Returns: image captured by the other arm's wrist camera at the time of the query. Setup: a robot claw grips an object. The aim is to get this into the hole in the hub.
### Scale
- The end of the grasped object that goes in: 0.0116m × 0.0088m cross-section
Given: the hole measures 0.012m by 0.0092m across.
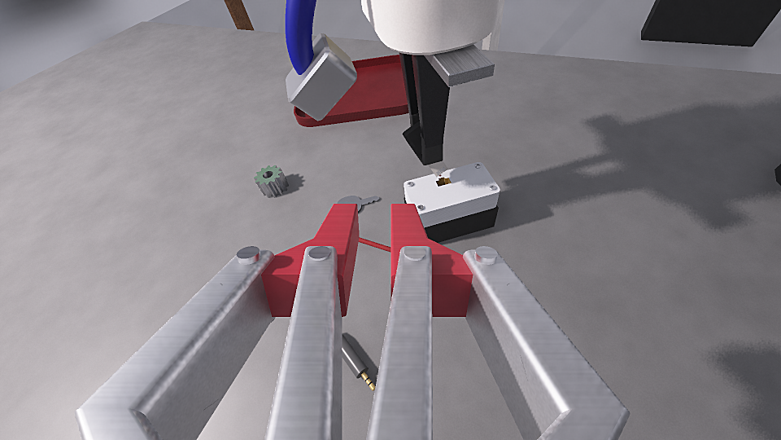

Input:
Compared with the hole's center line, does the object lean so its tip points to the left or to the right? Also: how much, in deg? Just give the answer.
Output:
Right, 30.9°
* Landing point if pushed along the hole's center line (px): (441, 182)
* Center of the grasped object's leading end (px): (441, 171)

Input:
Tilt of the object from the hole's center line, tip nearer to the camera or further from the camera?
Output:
Nearer

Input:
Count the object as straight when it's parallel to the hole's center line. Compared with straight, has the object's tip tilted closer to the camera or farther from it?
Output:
Closer to the camera.
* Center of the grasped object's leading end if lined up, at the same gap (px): (443, 171)
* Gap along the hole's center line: 13 mm
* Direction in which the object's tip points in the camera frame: [0.58, 0.68, 0.45]
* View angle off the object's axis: 64.7°

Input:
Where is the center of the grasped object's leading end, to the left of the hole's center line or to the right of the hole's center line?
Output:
Left

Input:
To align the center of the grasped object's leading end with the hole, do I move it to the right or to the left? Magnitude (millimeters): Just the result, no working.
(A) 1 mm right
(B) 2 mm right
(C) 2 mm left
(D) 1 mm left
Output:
B
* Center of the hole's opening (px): (443, 182)
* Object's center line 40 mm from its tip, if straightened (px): (442, 131)
